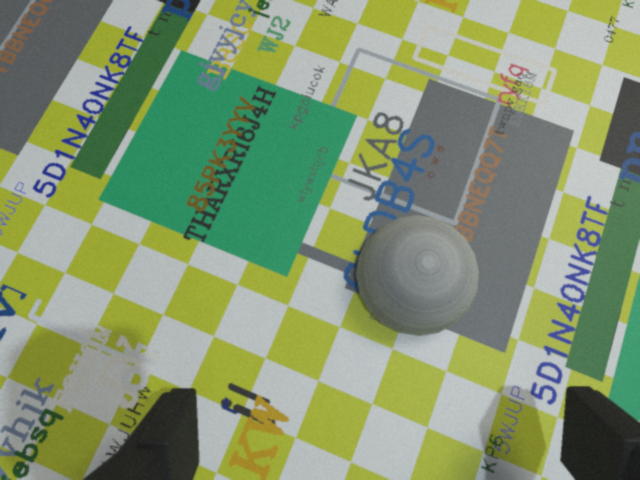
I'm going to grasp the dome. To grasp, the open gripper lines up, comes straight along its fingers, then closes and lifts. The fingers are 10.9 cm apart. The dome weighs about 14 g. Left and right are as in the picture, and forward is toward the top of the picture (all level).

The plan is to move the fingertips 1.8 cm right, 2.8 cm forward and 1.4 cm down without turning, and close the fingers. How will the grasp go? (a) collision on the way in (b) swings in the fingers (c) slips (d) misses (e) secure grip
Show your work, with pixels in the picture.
Open fingertips: (266, 335) and (587, 333)
Their height above the table: 1.1 cm
Way in: clear.
The fingers overlap it by 0.3 cm from their tips.
They meet a corner or a slope.
That's too steep for friction to hold.
Answer: c

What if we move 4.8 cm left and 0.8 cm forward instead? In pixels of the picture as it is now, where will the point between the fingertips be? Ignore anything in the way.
(222, 397)

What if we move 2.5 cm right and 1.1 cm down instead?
(454, 422)
